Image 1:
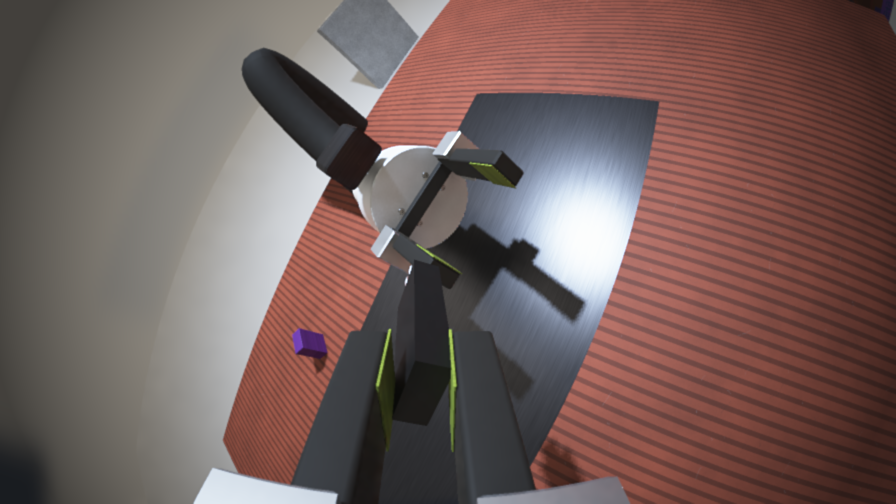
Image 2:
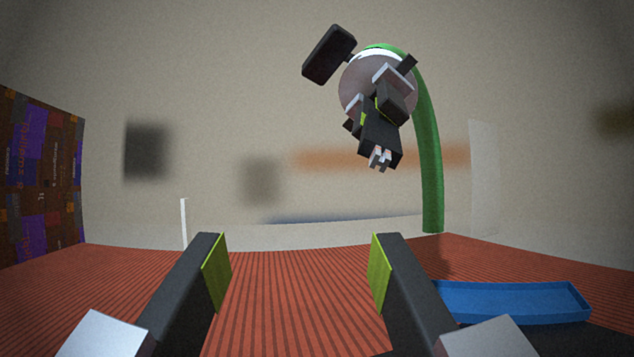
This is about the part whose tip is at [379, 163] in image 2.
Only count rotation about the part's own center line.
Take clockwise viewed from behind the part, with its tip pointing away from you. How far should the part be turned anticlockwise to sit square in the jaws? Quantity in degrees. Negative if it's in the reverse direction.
19
